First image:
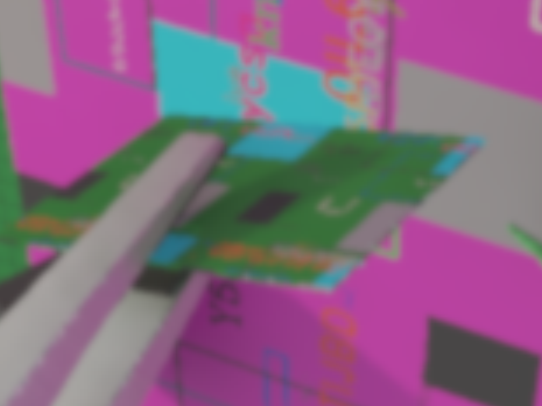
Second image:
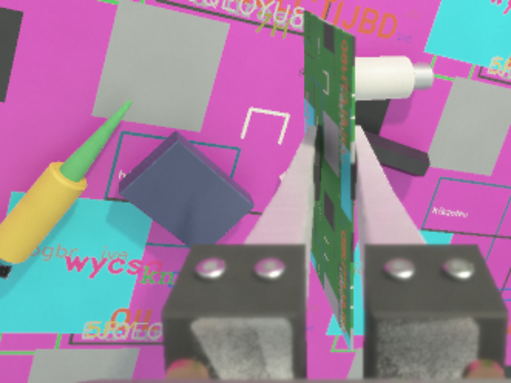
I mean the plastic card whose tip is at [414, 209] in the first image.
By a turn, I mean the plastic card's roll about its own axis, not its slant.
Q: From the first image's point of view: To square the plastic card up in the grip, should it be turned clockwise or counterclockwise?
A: counterclockwise
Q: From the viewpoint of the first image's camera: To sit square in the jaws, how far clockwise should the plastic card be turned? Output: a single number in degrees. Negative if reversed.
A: -15.5
